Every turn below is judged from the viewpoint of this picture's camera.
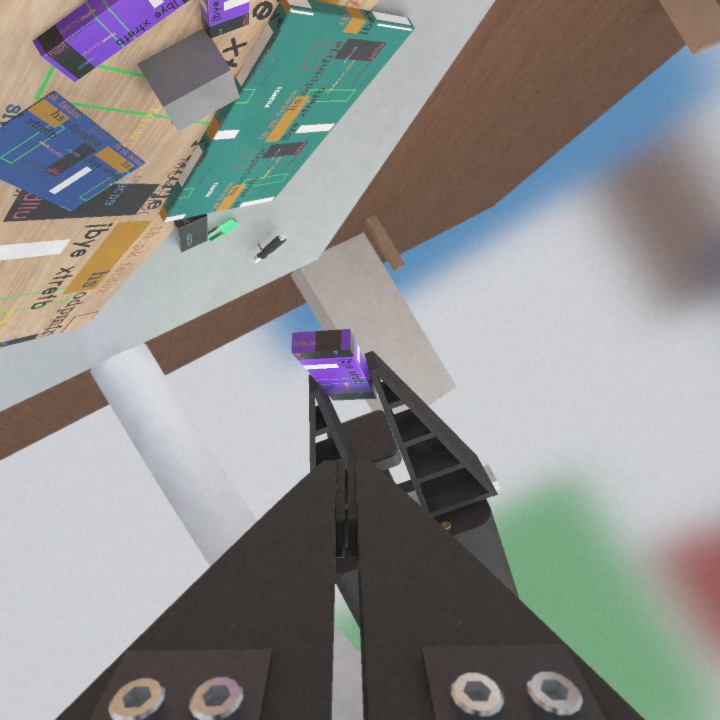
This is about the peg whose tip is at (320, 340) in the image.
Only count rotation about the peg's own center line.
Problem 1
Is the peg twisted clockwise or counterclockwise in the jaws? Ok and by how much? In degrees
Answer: 18° clockwise
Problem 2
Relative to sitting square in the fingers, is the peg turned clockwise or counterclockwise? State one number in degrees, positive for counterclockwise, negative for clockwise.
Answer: -18
